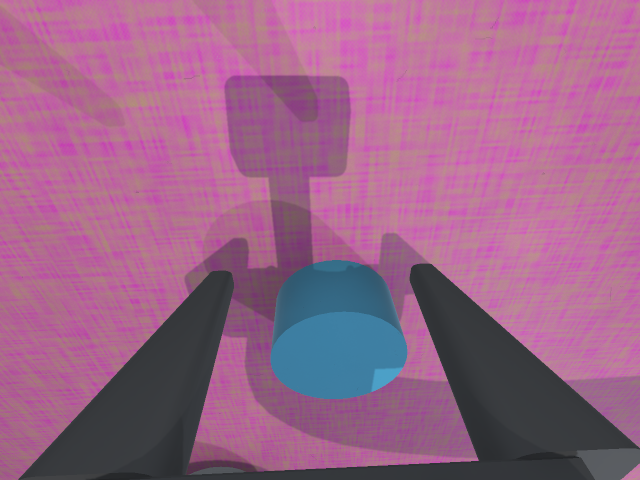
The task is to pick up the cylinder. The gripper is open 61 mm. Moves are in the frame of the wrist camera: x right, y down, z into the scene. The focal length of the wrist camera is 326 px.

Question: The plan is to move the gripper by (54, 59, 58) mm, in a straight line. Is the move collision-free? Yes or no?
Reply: No
